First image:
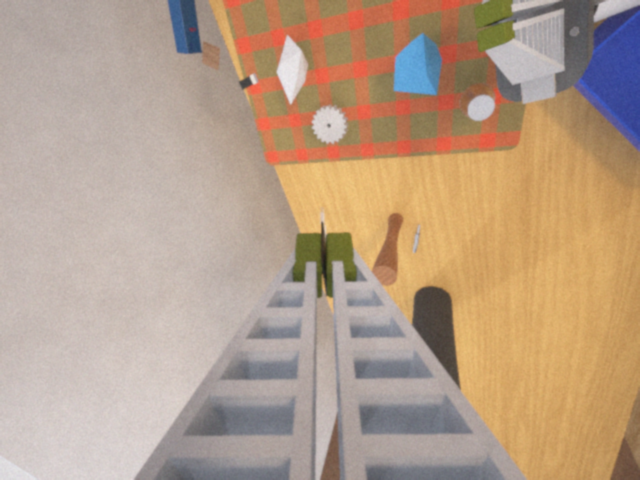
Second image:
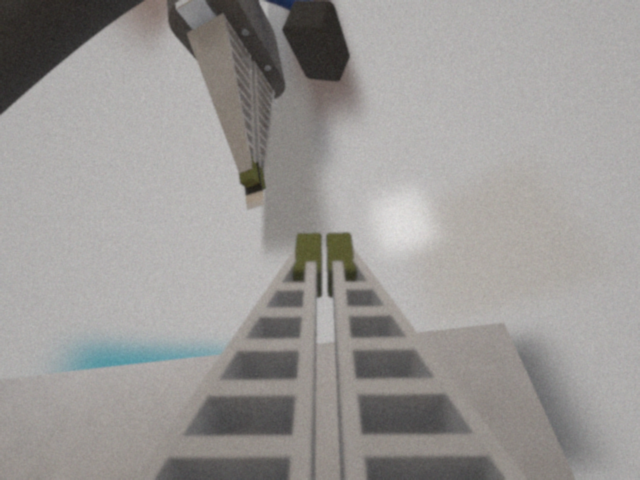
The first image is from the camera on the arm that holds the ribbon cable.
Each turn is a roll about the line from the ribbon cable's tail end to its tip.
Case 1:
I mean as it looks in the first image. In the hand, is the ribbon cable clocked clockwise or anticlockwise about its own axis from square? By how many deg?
anticlockwise, 6°

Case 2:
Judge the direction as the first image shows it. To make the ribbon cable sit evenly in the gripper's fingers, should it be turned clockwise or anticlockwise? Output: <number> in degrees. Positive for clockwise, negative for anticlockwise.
+6

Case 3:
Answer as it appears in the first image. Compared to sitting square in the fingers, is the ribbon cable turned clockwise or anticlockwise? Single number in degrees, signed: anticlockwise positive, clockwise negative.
+6
